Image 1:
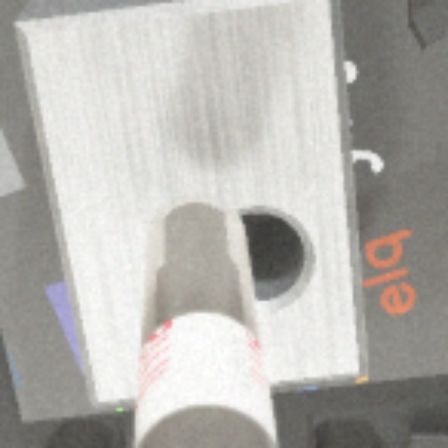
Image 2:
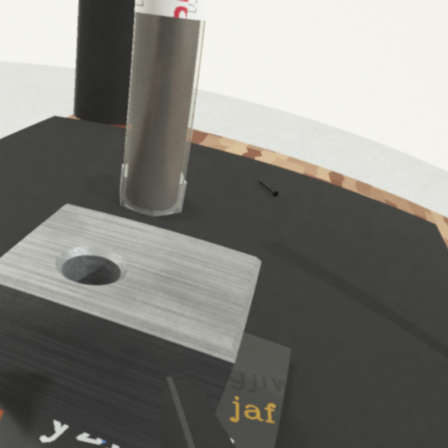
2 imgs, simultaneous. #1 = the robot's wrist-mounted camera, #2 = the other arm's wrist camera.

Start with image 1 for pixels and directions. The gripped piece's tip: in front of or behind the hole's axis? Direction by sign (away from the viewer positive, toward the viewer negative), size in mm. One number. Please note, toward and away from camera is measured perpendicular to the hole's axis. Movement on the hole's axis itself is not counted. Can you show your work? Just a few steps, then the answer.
Image 1: leading end at (196, 240), hole at (258, 261)
Image 2: leading end at (150, 203), hole at (91, 264)
Let g be the gap along the axis, d the offset away from image 1's camera, and s the offset to the right in image 1
s ≈ -10.3 mm
In image 1 it looks -4.1 mm out along the axis: 0.35 g + 0.93 d + 0.06 s = -4.1
In image 2 it looks 17.9 mm out along the axis: 0.85 g + 0.24 d - 0.47 s = 17.9
Solving: g = 18.4 mm, d = -10.7 mm
So: -10.7
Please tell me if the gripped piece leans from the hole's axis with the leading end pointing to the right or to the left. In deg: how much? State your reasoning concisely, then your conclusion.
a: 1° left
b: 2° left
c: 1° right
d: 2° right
Leading end at (196, 240)
50 mm back along its center line: (202, 374)
If it were straight, that would be at (191, 375)
The difference has a component of 11.4 px to the right
At about 7.93 px/mm, that's 11.4 / 7.93 = 1.4 mm
Its tail end leans asin(1.4 / 50) = 2° that way, so its leading end points to the left
So: b
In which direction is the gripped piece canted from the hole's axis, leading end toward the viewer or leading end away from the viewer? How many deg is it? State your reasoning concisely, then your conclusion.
If it were straight, the gripped piece would be seen about 20° from end-on
It's seen about 19° from end-on
Its tail end leans 20 - 19 = 1° toward the viewer, so its leading end points away from the viewer
So: 1° away
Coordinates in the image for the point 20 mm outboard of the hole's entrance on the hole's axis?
(261, 304)
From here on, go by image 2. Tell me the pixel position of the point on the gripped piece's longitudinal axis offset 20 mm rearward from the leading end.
(159, 131)
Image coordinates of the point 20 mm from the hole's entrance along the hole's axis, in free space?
(97, 198)
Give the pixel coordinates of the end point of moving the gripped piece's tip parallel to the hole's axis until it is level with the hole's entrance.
(141, 261)
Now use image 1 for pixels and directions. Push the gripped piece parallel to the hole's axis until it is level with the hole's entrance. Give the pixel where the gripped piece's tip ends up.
(197, 204)
